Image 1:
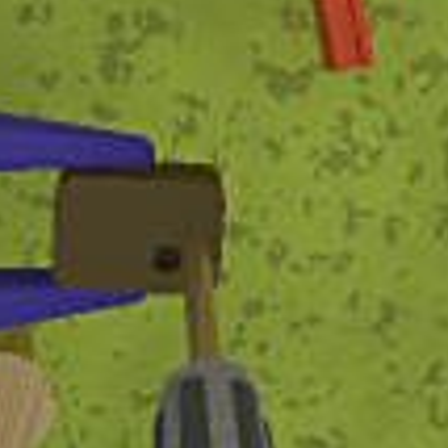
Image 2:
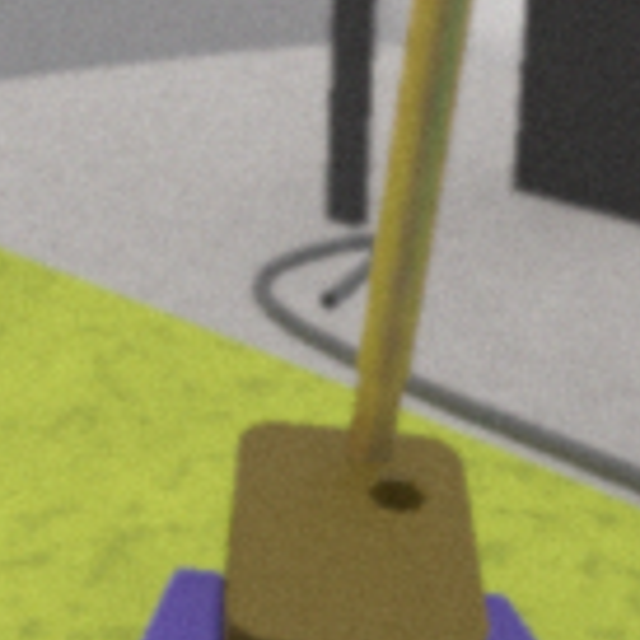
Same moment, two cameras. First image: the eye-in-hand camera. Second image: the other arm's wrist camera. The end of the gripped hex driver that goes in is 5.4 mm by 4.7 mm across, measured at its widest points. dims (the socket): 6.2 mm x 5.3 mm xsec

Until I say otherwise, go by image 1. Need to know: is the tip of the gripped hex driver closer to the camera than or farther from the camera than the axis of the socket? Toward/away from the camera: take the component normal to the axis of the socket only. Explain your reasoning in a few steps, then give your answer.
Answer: Image 1: tip at [194, 250], socket at [167, 260]
Image 2: tip at [370, 451], socket at [397, 491]
Let g be the gap along the axis, d the offset away from image 1's camera, and s the offset to the right in image 1
s ≈ 5.5 mm
In image 1 it looks -2.0 mm out along the axis: 0.32 g + 0.95 d - 0.03 s = -2.0
In image 2 it looks 3.5 mm out along the axis: 0.8 g + 0.15 d + 0.57 s = 3.5
Solving: g = 0.9 mm, d = -2.2 mm
Answer: Closer
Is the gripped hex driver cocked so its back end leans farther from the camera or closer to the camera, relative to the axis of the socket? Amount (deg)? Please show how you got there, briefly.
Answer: If it were straight, the gripped hex driver would be seen about 18° from end-on
It's seen about 18° from end-on
Its back end leans 18 - 18 = 0°
Answer: 0°
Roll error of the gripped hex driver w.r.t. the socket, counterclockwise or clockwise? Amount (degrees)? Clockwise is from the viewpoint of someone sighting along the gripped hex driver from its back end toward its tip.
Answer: Unclear from this view: probably between 11° counterclockwise and 43° counterclockwise. A closer look or another angle would help.
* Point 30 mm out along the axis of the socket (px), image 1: [167, 314]
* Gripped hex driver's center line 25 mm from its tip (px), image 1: [198, 292]
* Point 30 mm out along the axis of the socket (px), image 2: [449, 224]
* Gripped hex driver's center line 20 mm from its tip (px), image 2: [397, 280]
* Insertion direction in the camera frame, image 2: [-0.13, 0.77, 0.62]
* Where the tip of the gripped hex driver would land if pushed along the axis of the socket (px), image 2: [368, 458]
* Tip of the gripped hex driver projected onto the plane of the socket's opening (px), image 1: [194, 248]
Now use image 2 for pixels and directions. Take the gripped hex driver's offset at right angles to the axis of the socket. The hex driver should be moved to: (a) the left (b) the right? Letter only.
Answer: b
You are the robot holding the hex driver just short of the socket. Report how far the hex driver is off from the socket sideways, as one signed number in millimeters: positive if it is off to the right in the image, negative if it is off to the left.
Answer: -3.5 mm
